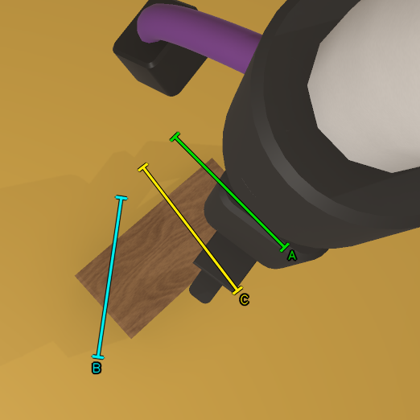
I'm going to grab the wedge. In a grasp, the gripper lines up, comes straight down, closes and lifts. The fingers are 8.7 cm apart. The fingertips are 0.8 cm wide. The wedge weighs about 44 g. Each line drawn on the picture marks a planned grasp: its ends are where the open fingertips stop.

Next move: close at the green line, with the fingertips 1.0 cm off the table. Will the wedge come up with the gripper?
No
